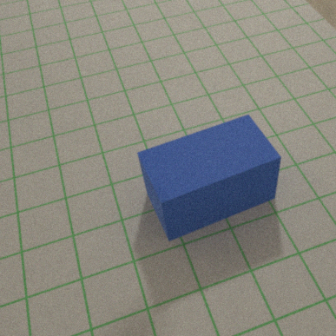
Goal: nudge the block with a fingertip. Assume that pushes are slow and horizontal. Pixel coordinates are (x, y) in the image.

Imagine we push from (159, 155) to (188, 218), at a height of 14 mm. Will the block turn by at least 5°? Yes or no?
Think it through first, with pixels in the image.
In the image, it goes mostly down.
The center of mass is at (209, 176). Projected to the push's height, it's at (209, 183).
The push's line passes left of the center of mass.
Pushing down, left of the center of mass, turns it counterclockwise.
Answer: Yes
